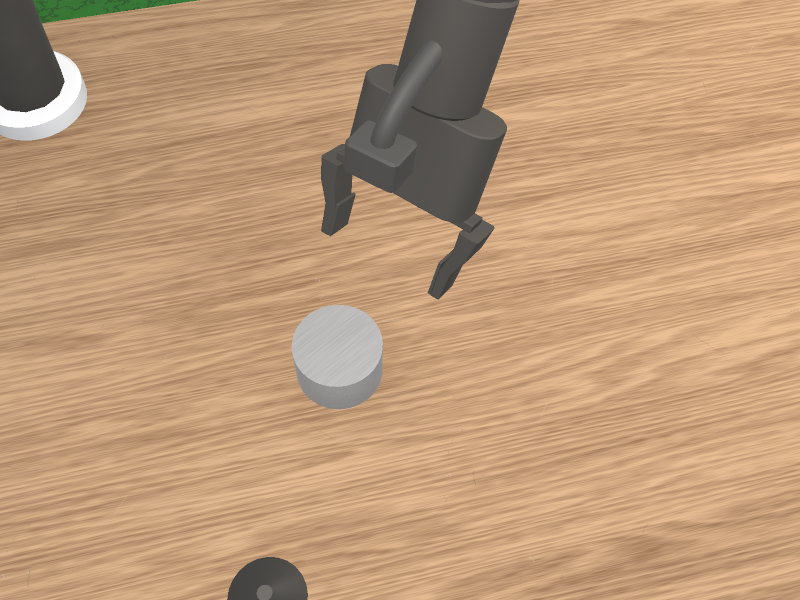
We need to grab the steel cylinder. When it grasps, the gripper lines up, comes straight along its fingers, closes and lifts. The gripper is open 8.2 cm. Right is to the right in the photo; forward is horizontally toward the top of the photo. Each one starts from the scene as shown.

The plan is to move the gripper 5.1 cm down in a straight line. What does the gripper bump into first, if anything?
Nothing

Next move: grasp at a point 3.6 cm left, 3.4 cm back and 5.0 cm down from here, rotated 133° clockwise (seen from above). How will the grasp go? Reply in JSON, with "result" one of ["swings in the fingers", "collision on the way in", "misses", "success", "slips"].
{"result": "success"}

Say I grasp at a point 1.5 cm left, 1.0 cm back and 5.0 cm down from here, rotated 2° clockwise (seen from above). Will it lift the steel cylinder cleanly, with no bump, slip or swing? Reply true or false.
false

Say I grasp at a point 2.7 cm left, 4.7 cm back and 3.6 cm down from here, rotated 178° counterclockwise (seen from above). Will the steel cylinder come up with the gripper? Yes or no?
Yes

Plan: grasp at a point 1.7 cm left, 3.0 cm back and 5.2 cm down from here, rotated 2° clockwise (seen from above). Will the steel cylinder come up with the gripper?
No.

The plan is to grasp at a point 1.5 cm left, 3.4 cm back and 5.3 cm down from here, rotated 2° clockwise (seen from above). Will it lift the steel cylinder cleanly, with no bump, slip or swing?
No

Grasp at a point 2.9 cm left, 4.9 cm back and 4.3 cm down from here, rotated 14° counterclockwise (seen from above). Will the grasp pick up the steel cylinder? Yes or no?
Yes
